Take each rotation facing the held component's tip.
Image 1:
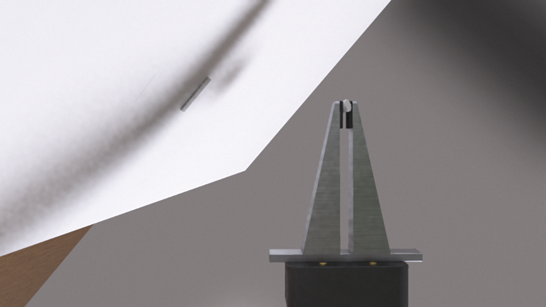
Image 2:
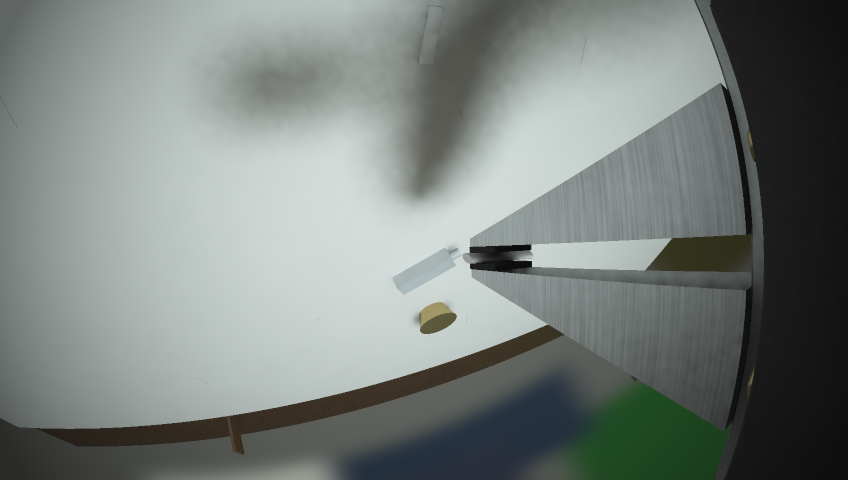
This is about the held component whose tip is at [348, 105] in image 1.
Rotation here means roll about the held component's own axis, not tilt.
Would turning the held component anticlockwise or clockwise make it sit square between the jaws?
clockwise
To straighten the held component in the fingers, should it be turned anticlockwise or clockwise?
clockwise
